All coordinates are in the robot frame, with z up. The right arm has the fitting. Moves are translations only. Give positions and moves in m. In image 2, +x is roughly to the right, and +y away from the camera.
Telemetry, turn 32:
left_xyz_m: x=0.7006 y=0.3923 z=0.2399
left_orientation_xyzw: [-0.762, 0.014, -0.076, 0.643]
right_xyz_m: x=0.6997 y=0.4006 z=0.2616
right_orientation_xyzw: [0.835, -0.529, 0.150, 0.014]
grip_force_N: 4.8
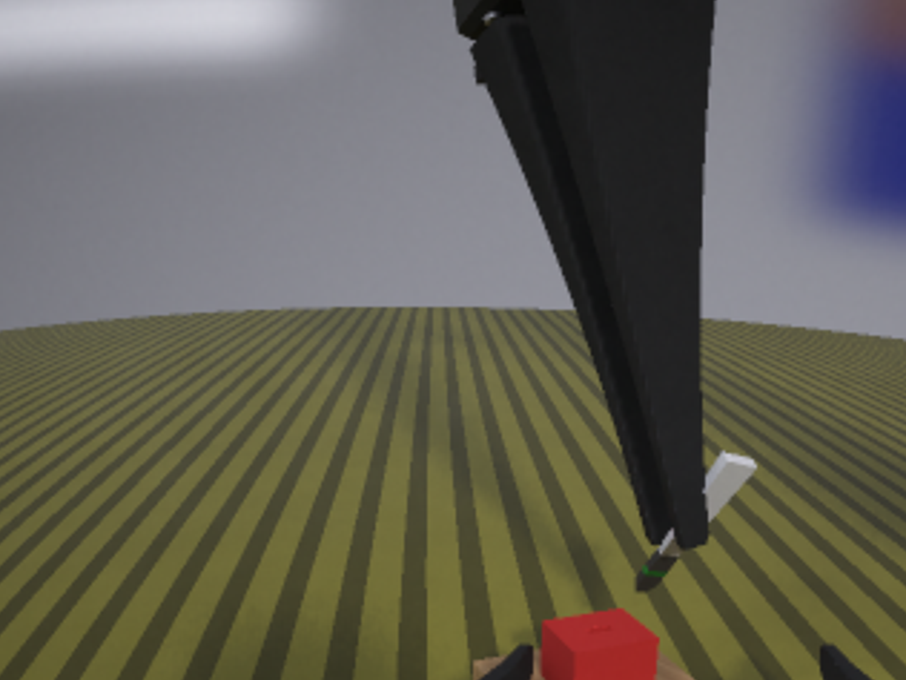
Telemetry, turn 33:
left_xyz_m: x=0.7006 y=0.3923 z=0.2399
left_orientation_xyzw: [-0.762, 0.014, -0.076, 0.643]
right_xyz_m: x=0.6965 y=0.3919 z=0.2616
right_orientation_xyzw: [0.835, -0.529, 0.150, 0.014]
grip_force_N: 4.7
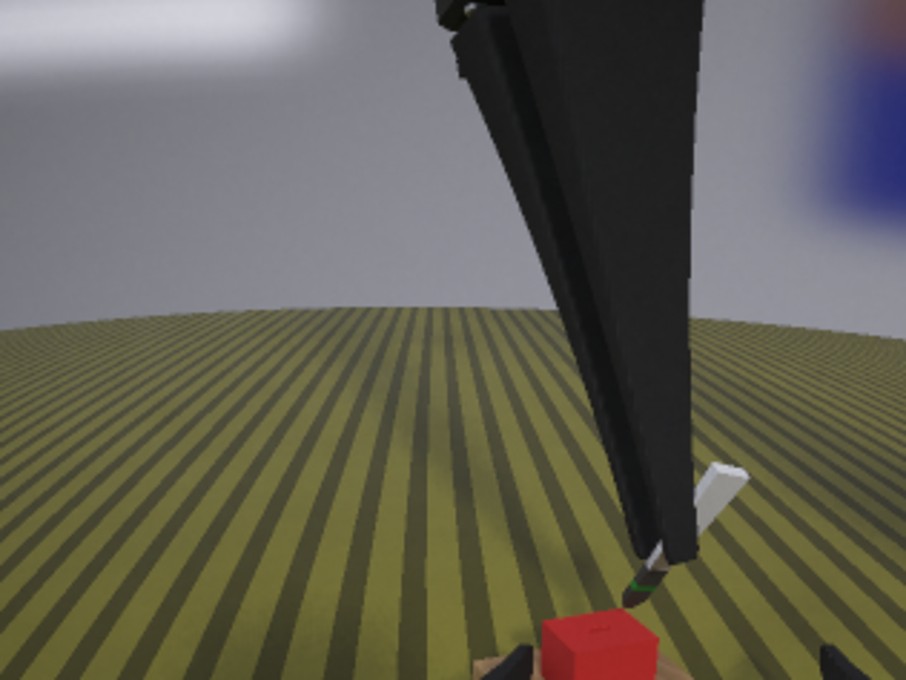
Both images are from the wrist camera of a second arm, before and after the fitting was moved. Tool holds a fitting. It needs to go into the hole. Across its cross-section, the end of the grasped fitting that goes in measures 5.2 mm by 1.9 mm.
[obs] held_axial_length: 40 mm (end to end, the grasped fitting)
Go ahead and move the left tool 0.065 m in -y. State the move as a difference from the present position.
x=0.0000 y=-0.0650 z=0.0000
